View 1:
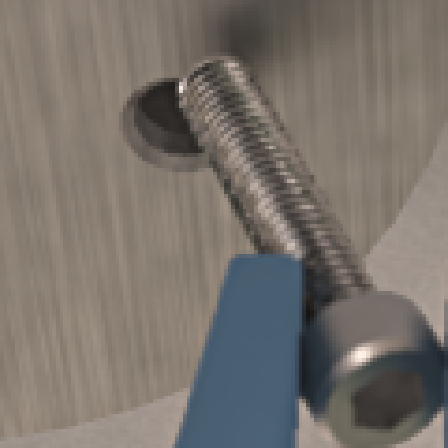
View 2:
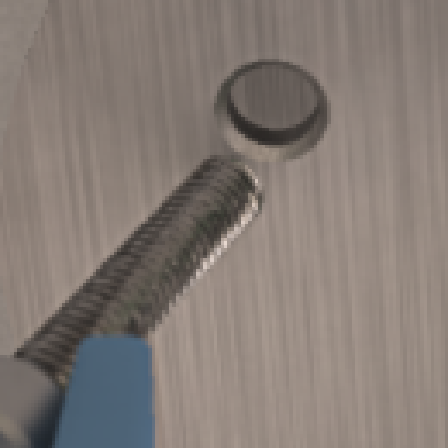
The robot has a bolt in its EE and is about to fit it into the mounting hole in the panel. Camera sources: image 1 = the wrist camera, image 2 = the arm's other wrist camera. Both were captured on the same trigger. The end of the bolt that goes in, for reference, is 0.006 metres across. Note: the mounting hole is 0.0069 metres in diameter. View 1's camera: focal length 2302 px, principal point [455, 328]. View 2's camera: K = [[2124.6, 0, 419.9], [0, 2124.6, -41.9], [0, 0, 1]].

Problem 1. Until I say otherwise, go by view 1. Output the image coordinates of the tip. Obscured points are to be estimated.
[215, 88]
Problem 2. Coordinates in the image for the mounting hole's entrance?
[179, 126]
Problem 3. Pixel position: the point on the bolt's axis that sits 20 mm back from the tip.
[304, 250]
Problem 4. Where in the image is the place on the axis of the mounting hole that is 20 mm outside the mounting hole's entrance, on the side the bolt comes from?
[155, 298]
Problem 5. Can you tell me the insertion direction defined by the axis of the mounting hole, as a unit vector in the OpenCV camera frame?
[-0.01, -0.66, 0.75]
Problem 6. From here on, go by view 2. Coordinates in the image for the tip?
[230, 188]
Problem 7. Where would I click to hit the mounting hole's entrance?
[271, 111]
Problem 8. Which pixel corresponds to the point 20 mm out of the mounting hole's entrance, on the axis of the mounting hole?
[251, 252]
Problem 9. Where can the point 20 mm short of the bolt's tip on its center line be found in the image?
[99, 328]
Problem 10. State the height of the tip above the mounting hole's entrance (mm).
2.4 mm
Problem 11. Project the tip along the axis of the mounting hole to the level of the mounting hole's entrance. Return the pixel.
[233, 172]
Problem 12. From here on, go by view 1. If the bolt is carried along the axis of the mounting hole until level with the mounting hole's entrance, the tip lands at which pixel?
[217, 69]
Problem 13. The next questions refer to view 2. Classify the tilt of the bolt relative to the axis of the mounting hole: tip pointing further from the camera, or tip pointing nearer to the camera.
Nearer
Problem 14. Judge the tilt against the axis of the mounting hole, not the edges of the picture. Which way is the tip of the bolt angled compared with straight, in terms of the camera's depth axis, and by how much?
Toward the camera, 4°
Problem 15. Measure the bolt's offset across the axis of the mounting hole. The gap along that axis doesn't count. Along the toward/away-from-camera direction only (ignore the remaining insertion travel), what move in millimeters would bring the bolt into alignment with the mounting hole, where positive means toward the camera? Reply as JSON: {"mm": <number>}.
{"mm": 5.7}
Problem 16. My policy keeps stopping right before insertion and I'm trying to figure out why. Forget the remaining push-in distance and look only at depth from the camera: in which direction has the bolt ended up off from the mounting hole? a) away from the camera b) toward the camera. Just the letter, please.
a
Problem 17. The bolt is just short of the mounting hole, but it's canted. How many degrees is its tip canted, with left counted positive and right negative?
-21°
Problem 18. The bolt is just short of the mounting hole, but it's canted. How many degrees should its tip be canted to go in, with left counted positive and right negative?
+21°
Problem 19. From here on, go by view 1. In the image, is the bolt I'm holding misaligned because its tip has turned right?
No
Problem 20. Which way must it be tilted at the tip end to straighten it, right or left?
right
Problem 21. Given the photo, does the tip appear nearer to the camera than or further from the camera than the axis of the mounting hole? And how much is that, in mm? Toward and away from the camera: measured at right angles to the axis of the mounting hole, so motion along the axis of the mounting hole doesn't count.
Nearer, 5.6 mm
